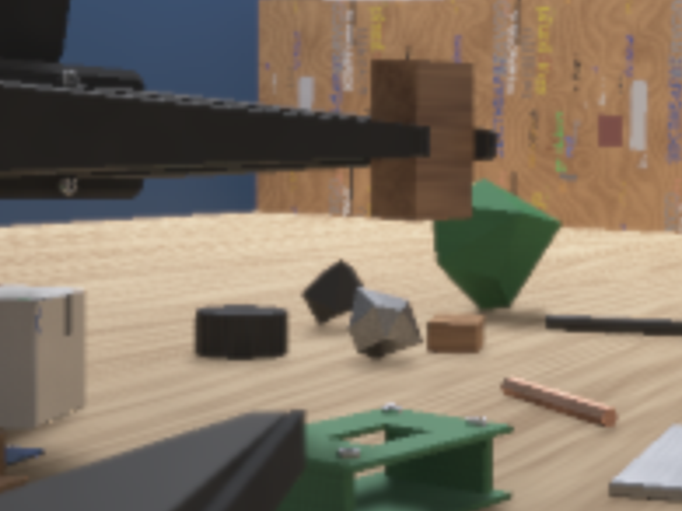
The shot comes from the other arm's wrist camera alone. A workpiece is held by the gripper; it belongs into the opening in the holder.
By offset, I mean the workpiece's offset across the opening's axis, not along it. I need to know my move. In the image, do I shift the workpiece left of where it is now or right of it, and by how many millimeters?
Left of it, 7.5 mm
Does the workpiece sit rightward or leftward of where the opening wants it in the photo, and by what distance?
Rightward, 7.5 mm
